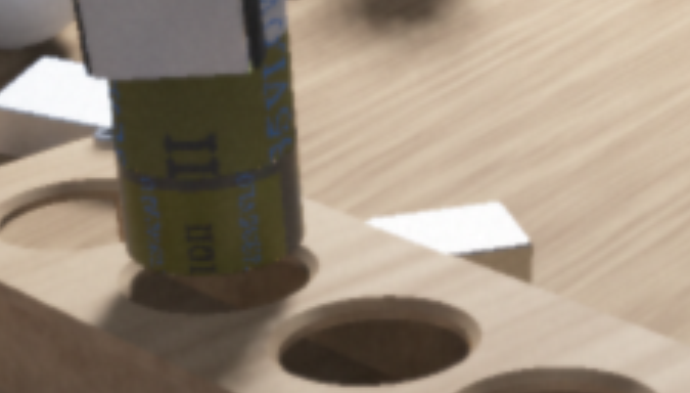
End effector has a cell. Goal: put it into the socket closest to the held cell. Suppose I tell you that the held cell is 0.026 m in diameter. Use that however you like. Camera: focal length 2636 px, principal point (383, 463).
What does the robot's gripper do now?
It's lined up and straight, so push it straight in.
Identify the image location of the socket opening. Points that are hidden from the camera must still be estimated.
(218, 272)
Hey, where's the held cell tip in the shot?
(215, 241)
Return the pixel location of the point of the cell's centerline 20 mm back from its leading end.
(202, 109)
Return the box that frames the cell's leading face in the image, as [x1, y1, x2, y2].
[125, 207, 305, 277]
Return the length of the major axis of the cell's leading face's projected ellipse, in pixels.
180 px
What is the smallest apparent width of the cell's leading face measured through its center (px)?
69 px
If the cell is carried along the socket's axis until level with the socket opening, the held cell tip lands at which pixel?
(218, 272)
